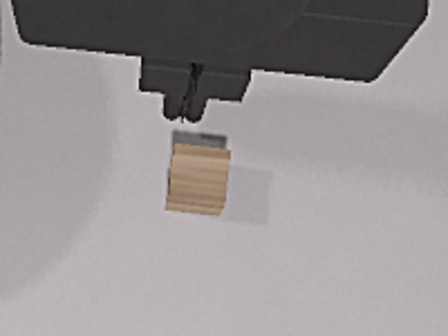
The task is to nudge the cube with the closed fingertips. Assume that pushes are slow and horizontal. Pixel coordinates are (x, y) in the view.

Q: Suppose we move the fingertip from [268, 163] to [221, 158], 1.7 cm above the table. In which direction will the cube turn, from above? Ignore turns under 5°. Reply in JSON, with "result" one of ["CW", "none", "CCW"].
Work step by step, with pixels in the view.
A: In the view, it goes mostly left.
The center of mass is at [197, 180].
The push's line passes above the center of mass.
Pushing left, above the center of mass, turns it counterclockwise.
Answer: {"result": "CCW"}
